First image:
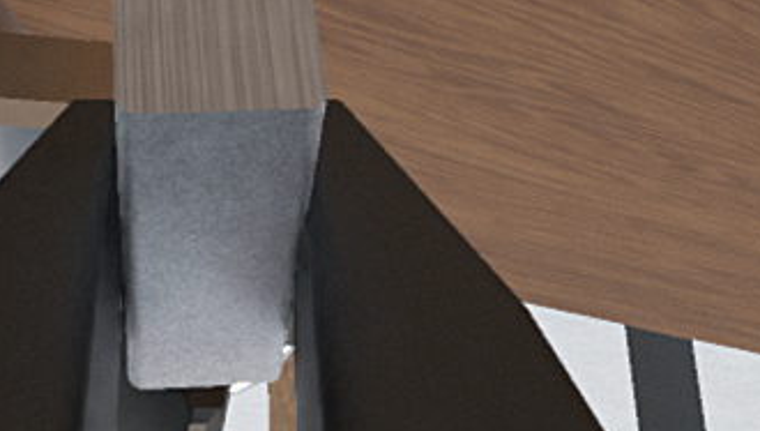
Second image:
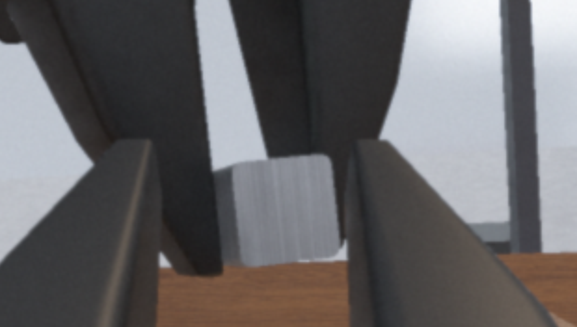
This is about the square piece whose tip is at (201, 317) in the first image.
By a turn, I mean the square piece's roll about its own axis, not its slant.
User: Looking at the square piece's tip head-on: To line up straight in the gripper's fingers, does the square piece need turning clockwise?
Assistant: no
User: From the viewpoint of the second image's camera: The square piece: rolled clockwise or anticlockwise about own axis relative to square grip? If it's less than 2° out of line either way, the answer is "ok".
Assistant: clockwise
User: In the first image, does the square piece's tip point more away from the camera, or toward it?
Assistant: away
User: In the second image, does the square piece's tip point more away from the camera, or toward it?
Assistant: toward
